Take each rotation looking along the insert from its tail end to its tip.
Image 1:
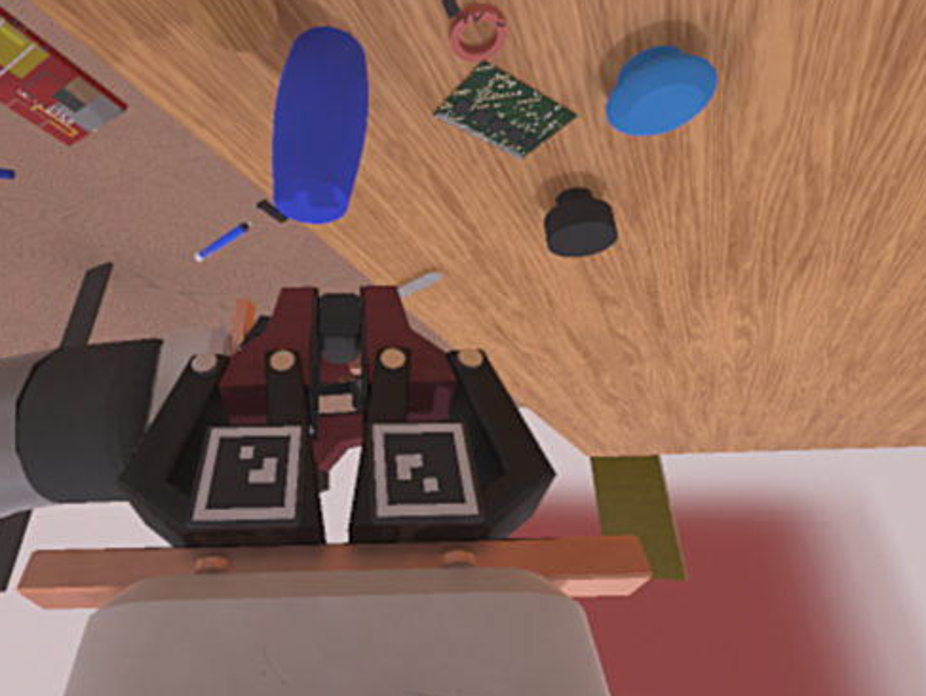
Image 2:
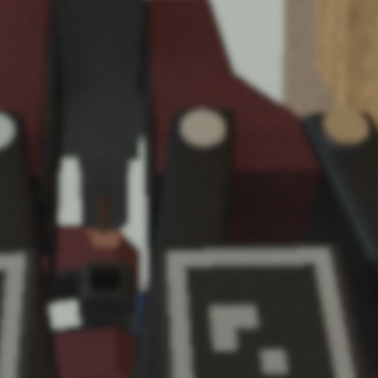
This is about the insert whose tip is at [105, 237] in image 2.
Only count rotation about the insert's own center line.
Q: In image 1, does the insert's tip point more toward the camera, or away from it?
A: Toward
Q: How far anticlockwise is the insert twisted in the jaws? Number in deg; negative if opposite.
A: -2.2
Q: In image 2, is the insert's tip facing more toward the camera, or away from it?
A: Away
